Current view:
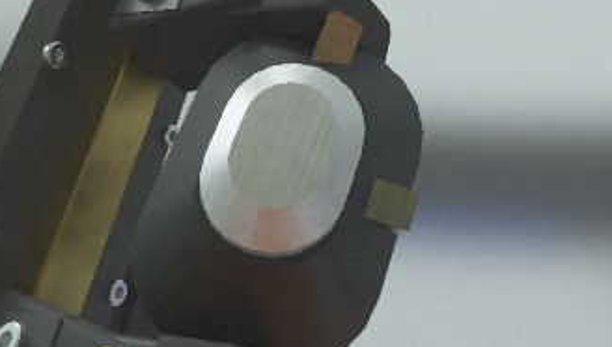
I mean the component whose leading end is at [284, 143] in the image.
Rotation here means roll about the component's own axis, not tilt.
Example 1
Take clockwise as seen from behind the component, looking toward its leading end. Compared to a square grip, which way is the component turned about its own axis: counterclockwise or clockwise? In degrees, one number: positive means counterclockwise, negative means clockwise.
6
